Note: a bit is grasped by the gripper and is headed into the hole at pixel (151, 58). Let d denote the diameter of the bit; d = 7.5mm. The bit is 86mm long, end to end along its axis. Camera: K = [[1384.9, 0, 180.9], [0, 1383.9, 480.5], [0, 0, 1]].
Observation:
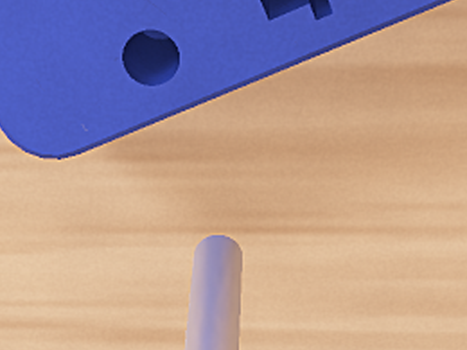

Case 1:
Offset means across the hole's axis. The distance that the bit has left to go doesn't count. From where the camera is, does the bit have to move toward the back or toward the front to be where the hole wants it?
front
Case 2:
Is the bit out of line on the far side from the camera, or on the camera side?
On the far side from the camera, 16 mm.
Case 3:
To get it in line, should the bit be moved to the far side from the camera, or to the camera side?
To the camera side, 16 mm.
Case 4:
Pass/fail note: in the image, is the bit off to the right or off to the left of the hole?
Off to the right
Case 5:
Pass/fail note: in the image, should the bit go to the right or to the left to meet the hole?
To the left
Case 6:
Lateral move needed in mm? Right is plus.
-15 mm
